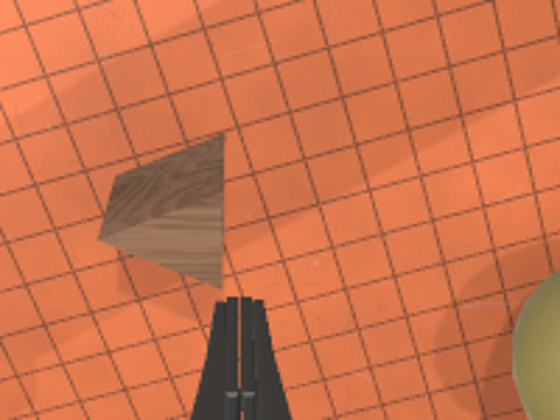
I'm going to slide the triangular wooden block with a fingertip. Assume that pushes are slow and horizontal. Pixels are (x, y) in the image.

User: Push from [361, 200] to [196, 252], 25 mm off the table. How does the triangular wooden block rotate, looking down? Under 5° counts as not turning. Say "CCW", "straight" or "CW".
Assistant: CW
